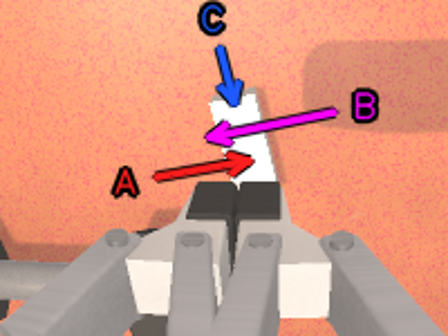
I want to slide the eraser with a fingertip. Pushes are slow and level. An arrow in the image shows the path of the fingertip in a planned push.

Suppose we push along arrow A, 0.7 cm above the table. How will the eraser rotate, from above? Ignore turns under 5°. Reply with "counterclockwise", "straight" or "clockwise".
counterclockwise
